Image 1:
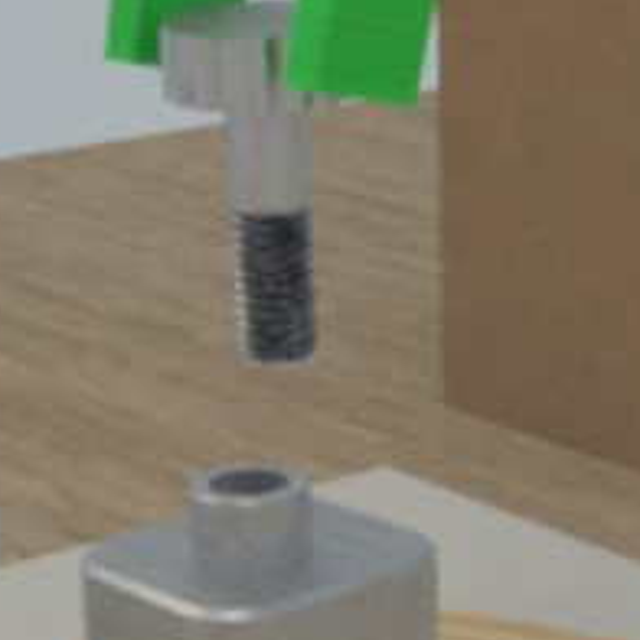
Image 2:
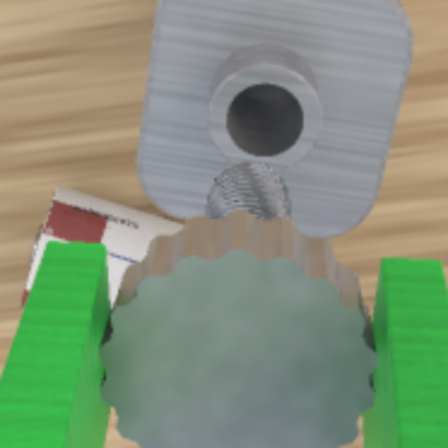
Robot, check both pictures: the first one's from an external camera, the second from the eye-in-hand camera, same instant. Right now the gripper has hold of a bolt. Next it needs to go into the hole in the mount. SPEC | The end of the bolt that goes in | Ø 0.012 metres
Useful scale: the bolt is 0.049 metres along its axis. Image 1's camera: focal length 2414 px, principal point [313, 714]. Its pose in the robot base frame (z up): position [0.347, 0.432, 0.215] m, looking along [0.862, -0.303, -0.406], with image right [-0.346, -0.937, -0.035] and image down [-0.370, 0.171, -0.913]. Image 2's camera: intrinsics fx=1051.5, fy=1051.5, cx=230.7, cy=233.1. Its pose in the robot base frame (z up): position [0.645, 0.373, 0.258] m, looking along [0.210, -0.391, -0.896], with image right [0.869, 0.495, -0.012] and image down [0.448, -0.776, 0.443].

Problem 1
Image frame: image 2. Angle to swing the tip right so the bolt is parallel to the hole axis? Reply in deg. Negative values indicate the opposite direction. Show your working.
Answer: Tip at [248, 197]
30 mm back along its center line: [242, 291]
If it were straight, that would be at [249, 301]
The difference has a component of 6.4 px left
At about 8.38 px/mm, that's 6.4 / 8.38 = 0.8 mm
Its rear end leans asin(0.8 / 30) = 2° that way, so its tip points right
=> -2
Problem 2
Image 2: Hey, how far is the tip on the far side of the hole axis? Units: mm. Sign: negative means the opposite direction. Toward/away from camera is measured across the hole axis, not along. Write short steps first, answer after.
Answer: Image 2: tip at [248, 197], hole at [265, 120]
Image 1: tip at [278, 356], hole at [249, 482]
Let g be the gap along the axis, d the offset away from image 2's camera, and s the offset to the right in image 2
s ≈ -2.8 mm
In image 2 it looks 11.0 mm out along the axis: 0.35 g + 0.94 d + 0.02 s = 11.0
In image 1 it looks 18.4 mm out along the axis: 0.95 g + 0.24 d + 0.2 s = 18.4
Solving: g = 18.8 mm, d = 4.8 mm
=> +4.8
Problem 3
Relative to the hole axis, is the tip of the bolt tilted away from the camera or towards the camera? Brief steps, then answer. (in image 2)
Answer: Tip at [248, 197]
30 mm back along its center line: [242, 291]
If it were straight, that would be at [249, 301]
The difference has a component of 9.6 px towards the camera
At about 7.29 px/mm, that's 9.6 / 7.29 = 1.3 mm
Its rear end leans asin(1.3 / 30) = 2° that way, so its tip points away from the camera
=> away
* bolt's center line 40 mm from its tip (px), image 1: [265, 85]
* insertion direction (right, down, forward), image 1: [0.03, 0.91, 0.41]
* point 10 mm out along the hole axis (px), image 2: [266, 143]
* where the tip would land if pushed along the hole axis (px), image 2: [248, 149]
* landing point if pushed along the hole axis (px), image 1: [283, 476]
